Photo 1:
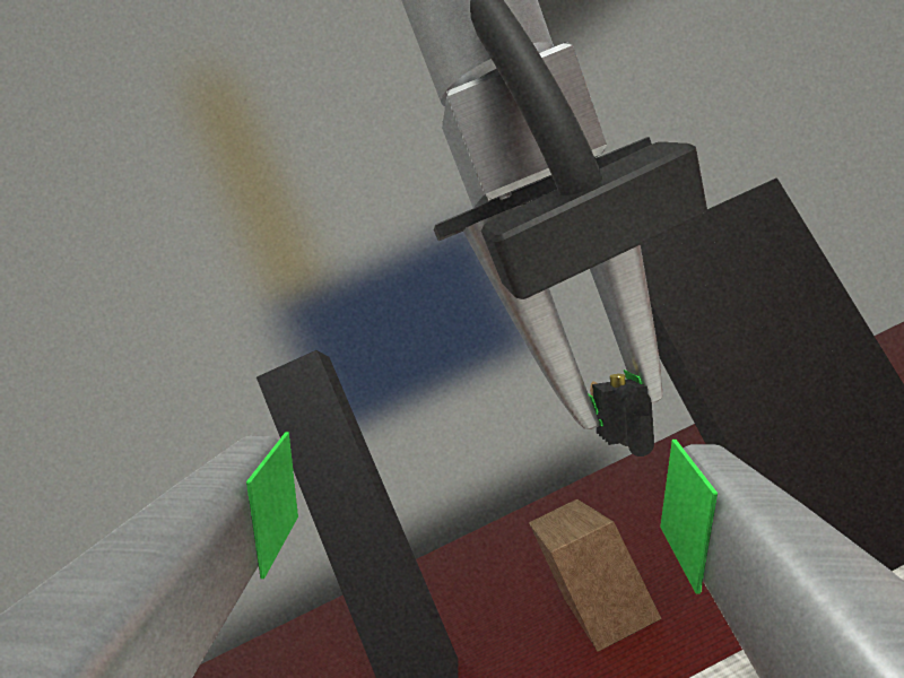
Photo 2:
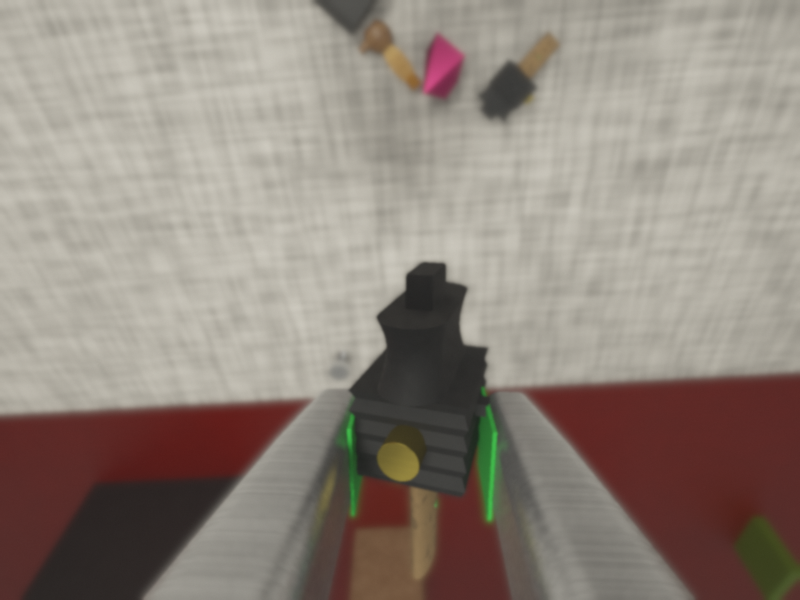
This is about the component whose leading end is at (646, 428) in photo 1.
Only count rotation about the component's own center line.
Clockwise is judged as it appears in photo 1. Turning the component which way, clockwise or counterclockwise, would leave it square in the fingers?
Counterclockwise

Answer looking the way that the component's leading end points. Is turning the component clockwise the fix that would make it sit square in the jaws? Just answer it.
Yes

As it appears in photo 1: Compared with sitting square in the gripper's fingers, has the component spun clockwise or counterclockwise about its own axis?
Clockwise

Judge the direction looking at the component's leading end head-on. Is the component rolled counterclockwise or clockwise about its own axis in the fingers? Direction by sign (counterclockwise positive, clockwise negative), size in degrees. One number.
-15

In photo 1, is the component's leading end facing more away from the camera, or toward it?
Toward
